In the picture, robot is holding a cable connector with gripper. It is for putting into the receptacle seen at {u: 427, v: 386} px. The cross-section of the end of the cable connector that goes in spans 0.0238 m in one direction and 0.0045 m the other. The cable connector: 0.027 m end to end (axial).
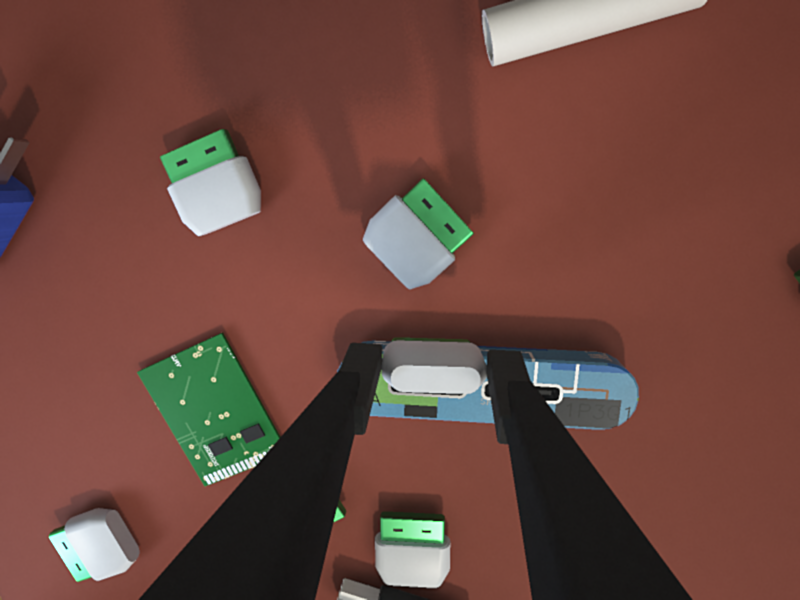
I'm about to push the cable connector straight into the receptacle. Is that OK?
No. Swing the cable connector's tail end 4° left, pivoting on its leading end. Move the cable connector 17.2 mm away from the camera. Then push it straight in.
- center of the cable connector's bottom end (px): (430, 345)
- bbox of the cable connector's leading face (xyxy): [391, 337, 469, 352]
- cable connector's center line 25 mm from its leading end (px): (435, 376)
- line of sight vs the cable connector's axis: 19°
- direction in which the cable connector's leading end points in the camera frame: [0.01, -0.23, 0.97]
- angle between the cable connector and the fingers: 8°
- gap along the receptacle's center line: 8.1 mm
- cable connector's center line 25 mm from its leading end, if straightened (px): (428, 375)
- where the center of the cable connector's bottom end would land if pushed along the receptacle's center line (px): (431, 337)
